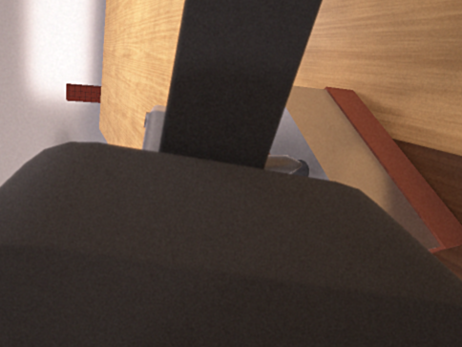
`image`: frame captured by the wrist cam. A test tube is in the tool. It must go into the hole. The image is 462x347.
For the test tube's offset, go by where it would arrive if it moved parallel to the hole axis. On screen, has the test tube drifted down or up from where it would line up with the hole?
Up
